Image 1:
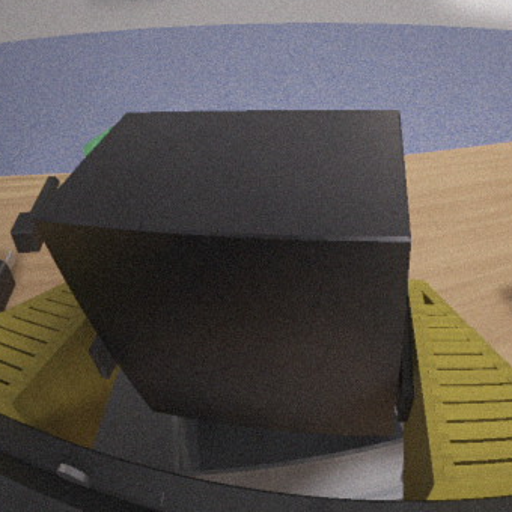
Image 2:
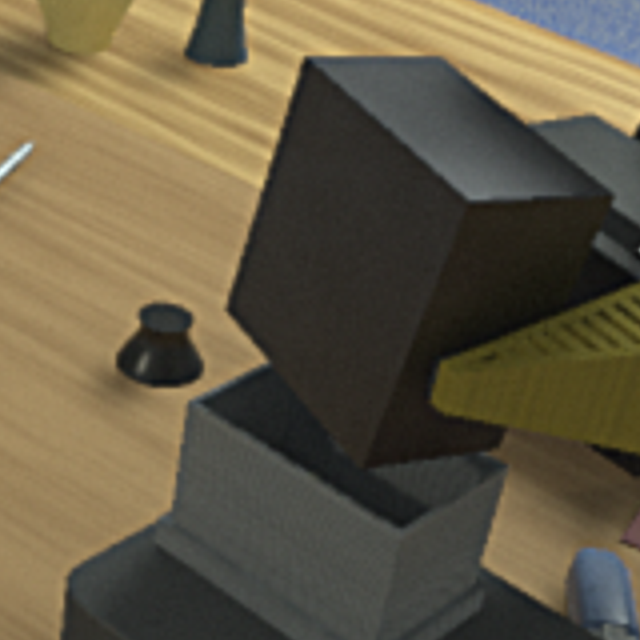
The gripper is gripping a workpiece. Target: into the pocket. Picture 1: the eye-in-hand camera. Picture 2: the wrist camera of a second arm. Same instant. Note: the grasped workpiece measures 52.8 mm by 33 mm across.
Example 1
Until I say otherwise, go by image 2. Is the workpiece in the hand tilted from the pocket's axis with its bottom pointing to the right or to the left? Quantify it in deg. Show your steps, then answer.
Bottom at [356, 379]
50 mm back along its center line: [440, 158]
If it were straight, that would be at [406, 151]
The difference has a component of 35.3 px to the right
At about 5.57 px/mm, that's 35.3 / 5.57 = 6.3 mm
Its rear end leans asin(6.3 / 50) = 7° that way, so its bottom points to the left
Answer: Left, 7°

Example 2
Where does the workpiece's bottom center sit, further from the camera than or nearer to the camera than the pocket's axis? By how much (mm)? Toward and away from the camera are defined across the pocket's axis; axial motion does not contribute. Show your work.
Image 2: bottom at [356, 379], pocket at [346, 433]
Image 1: bottom at [276, 367], pocket at [282, 402]
Let g be the gap along the axis, d the offset away from image 2's camera, and s the offset to the right in image 2
s ≈ -0.4 mm
In image 2 it looks 10.9 mm out along the axis: 0.83 g + 0.56 d = 10.9
In image 1 it looks 8.6 mm out along the axis: 0.54 g - 0.68 d - 0.5 s = 8.6
Solving: g = 14.0 mm, d = -1.3 mm
Answer: Nearer, 1.3 mm

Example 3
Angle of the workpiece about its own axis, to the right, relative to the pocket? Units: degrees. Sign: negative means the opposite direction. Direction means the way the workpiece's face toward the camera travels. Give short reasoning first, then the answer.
Across its bottom, its midline runs from [288, 386] to [420, 372]
Matched to the pocket, that would run from [305, 402] to [404, 357]
So it's rolled about 18° to the left
Answer: -18
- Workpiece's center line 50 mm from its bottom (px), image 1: [234, 198]
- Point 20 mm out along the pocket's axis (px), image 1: [277, 355]
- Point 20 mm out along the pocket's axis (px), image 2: [364, 351]
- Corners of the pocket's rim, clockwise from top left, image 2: [196, 401], [299, 349], [501, 465], [400, 530]
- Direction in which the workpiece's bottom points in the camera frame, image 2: [-0.21, 0.78, 0.58]
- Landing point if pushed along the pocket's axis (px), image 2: [343, 435]
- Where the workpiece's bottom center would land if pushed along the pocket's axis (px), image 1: [280, 398]
